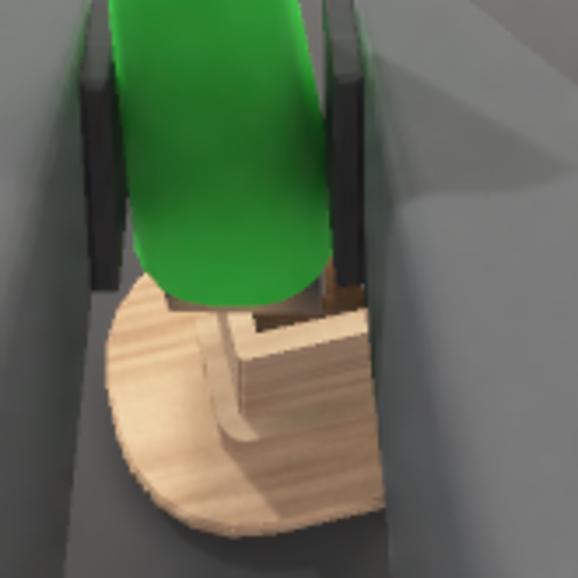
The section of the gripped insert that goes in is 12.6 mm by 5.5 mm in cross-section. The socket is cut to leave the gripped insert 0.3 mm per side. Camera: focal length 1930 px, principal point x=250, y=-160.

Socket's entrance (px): x=322, y=284
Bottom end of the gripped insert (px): x=247, y=283
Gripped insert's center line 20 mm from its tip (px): x=229, y=168
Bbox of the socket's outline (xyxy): [240, 236, 404, 333]
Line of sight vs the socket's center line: 24 deg
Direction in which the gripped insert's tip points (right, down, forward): [0.07, 0.61, 0.79]
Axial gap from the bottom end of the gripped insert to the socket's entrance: 9.9 mm
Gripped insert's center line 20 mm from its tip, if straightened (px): x=244, y=170
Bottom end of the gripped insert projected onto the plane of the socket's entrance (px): x=248, y=330
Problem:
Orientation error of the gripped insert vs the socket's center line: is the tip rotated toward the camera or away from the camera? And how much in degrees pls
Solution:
1 deg toward
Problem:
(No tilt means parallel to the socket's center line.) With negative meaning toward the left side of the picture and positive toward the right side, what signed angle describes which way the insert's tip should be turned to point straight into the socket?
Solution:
-3°
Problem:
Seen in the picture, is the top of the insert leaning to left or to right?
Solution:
left
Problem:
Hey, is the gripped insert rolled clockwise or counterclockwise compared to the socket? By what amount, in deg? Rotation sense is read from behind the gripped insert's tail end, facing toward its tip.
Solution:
16 deg clockwise
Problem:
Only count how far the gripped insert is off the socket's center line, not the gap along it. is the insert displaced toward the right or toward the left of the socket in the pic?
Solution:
toward the left
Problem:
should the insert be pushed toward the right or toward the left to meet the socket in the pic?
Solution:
toward the right
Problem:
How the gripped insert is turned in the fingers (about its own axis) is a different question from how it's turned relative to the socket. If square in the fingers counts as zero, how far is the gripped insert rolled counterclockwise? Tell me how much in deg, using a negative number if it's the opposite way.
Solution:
-4
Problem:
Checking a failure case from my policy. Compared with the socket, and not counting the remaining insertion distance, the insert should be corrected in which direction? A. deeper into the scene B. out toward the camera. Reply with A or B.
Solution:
A
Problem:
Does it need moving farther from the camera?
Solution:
Yes.
